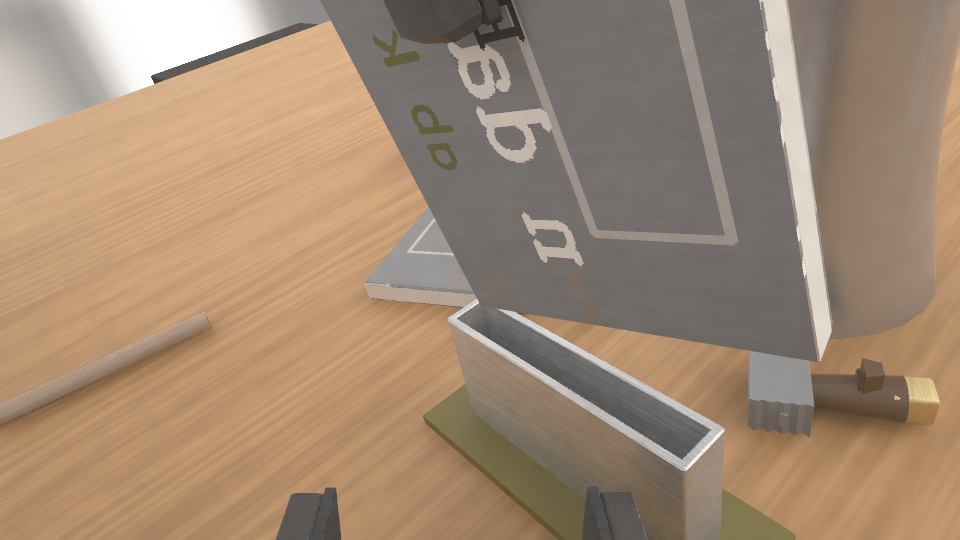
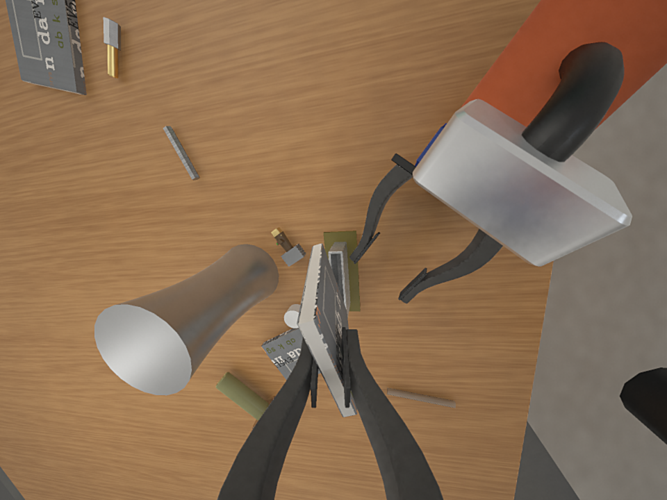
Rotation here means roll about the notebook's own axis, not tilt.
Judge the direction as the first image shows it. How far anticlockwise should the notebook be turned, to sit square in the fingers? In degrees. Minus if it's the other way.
-18
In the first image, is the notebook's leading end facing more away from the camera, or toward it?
away
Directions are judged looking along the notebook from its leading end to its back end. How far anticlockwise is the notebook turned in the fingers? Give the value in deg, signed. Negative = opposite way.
-18
